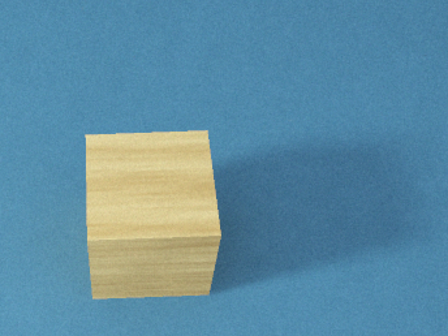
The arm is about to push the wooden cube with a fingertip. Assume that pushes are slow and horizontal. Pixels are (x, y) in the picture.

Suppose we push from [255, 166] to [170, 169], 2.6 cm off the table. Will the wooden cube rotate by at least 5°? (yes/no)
yes
